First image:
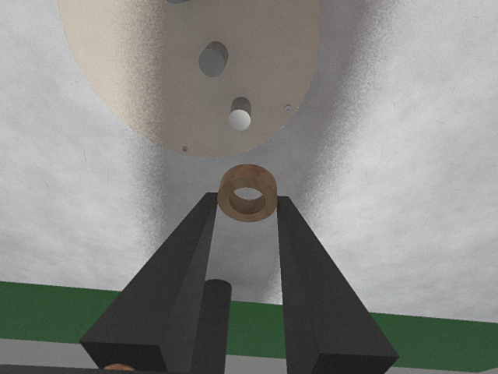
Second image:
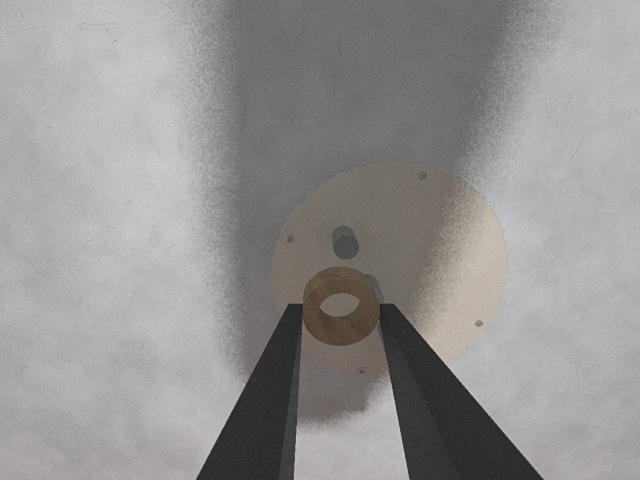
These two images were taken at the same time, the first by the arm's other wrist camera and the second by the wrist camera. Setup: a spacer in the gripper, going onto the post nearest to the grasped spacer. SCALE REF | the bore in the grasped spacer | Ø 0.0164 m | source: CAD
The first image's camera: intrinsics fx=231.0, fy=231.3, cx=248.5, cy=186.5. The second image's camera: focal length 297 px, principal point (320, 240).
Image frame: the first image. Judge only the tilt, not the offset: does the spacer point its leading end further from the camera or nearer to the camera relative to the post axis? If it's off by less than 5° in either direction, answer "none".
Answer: none
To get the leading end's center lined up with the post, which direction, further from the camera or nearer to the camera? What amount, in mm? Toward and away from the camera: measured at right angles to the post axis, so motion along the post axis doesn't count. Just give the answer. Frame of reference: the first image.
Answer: nearer, 1.4 mm
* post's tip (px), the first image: (239, 120)
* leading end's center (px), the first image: (248, 187)
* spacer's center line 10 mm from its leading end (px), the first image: (247, 200)
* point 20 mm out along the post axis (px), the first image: (237, 134)
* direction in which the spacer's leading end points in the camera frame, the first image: [0.06, -0.62, 0.78]
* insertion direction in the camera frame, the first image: [0.03, -0.66, 0.75]
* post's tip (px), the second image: (346, 247)
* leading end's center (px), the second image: (338, 298)
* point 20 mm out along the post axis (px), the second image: (349, 259)
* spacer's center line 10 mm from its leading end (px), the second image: (341, 313)
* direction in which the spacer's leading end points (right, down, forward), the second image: [-0.03, -0.33, 0.94]
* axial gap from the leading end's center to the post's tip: 67.9 mm
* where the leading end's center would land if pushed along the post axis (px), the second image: (331, 244)
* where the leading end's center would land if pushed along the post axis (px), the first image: (252, 123)
